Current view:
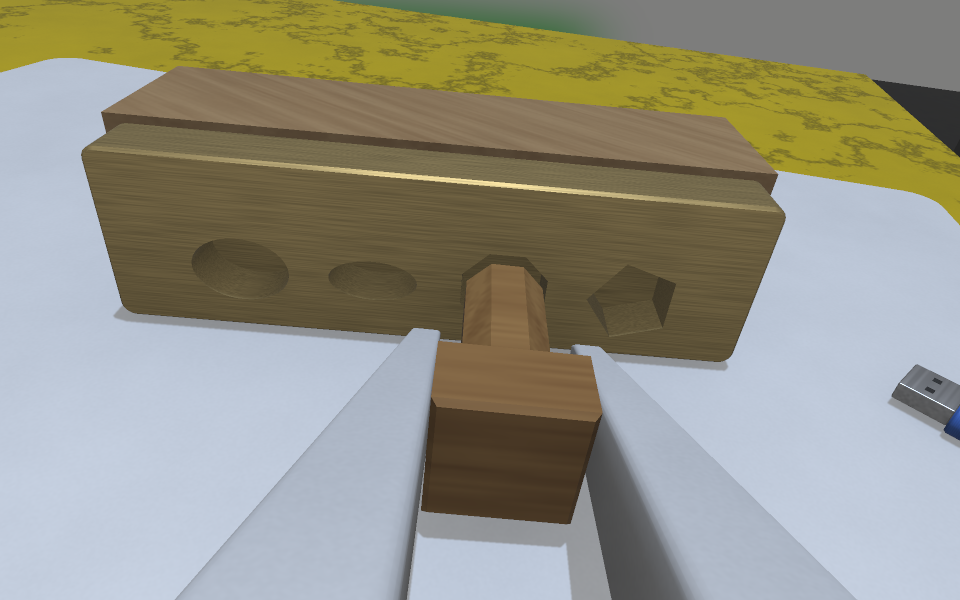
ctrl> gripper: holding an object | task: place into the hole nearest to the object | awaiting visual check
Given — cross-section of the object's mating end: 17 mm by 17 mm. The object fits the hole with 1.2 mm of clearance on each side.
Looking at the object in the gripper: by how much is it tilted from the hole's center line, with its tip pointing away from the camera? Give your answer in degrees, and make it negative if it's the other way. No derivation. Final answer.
1

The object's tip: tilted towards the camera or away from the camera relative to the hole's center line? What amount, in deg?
Away, 1°
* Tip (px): (502, 298)
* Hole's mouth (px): (503, 292)
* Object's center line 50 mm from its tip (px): (506, 467)
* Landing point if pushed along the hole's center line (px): (502, 292)
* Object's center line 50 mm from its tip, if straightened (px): (504, 471)
